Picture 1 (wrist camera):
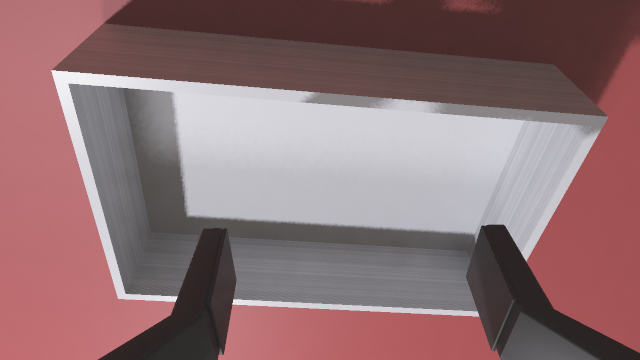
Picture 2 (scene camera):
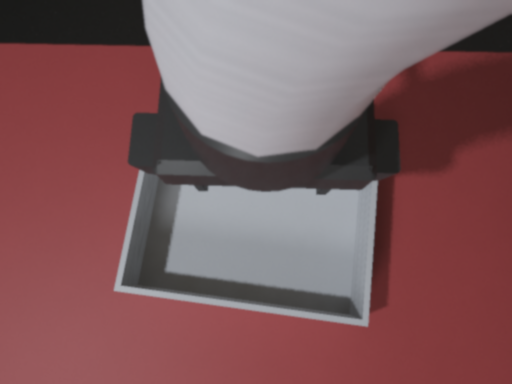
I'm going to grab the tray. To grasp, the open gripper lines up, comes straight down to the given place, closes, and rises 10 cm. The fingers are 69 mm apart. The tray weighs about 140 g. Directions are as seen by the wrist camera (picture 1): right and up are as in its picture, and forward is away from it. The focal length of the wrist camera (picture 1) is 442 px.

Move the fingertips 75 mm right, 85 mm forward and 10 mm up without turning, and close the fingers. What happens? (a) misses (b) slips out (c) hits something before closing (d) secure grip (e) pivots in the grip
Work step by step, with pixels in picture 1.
Open fingertips: (424, 204) and (567, 203)
Their height above the table: 14 mm
Way in: clear.
The fingers overlap it by 29 mm from their tips.
Width at the pads: 5 mm
Once gripped, the pads press on it head-on.
Weight: about 140 g
Center of mass: (322, 178), 89 mm horizontally from the middle of where it's gripped
The pads can hold that.
Answer: d
